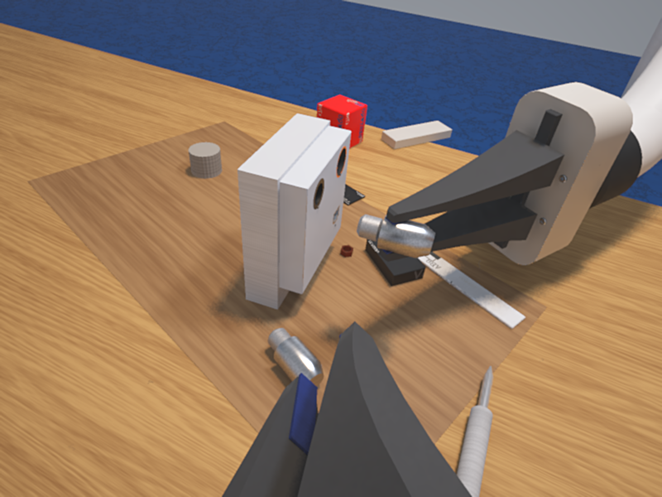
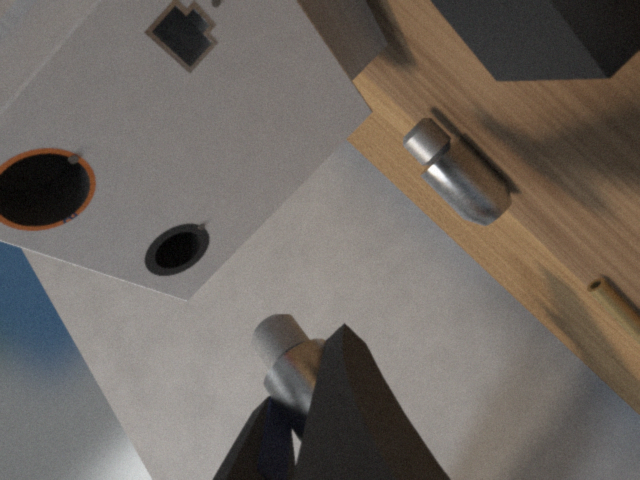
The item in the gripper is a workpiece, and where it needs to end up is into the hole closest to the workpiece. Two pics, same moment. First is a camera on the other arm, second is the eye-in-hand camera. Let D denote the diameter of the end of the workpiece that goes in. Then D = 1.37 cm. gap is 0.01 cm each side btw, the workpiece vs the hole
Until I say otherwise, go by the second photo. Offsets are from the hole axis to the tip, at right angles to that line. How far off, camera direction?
11.6 mm too far from the camera.
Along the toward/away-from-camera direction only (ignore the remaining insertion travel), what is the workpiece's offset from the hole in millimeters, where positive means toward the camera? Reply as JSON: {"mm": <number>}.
{"mm": -11.6}
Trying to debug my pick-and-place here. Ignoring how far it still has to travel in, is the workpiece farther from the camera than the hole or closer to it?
Farther
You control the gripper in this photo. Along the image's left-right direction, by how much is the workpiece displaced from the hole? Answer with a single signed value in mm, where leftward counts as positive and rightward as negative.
-8.9 mm
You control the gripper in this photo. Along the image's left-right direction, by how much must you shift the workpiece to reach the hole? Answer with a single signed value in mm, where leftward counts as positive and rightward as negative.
+8.9 mm
